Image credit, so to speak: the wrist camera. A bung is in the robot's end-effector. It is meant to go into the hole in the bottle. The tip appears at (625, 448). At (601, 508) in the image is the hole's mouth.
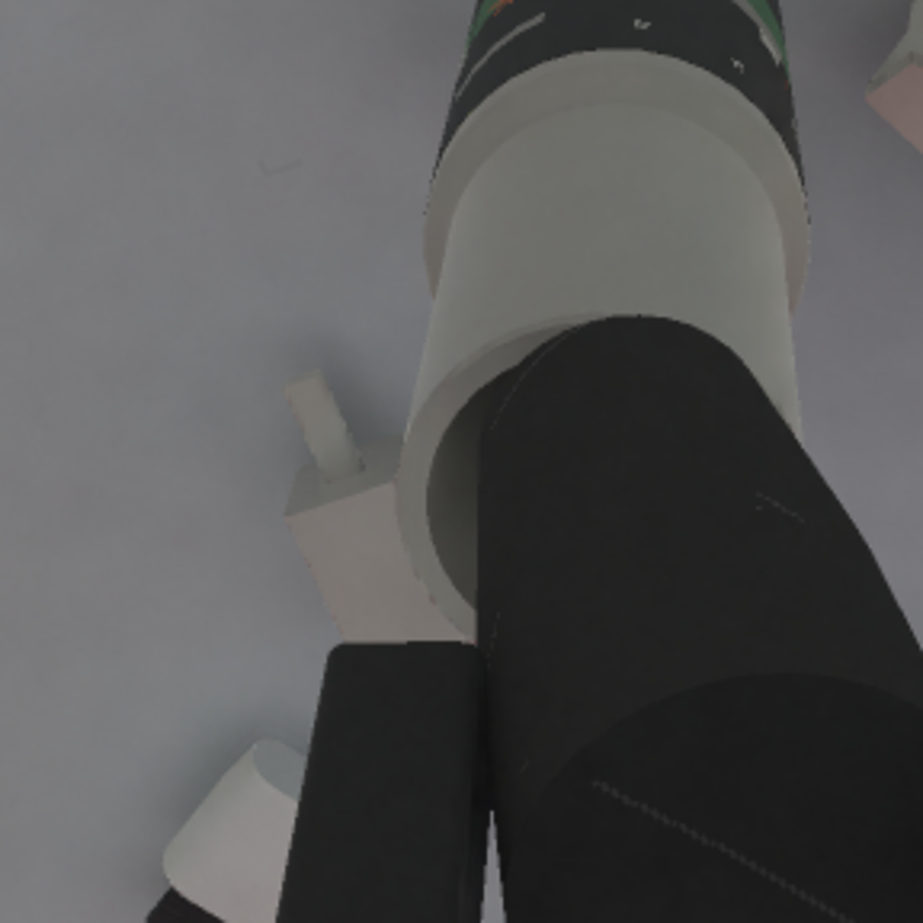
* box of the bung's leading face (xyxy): [479, 315, 770, 574]
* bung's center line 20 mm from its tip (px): (678, 625)
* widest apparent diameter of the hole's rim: 350 px
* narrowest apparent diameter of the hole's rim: 312 px
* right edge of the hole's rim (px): (776, 516)
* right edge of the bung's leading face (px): (769, 444)
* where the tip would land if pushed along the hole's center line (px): (627, 385)
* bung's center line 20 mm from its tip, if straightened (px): (619, 607)
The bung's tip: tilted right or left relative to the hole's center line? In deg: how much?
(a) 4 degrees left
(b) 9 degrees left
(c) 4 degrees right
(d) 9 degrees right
b
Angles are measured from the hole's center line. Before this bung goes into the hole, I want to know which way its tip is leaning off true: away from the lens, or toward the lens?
Toward the lens
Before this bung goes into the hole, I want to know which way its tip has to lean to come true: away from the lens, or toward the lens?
Away from the lens
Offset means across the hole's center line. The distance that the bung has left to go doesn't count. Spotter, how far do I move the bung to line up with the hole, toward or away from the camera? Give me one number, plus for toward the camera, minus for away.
-8.7 mm
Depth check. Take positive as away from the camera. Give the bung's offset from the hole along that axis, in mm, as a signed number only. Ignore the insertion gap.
-8.7
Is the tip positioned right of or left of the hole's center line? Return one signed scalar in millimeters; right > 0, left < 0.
1.3
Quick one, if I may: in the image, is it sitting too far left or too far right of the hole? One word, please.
right
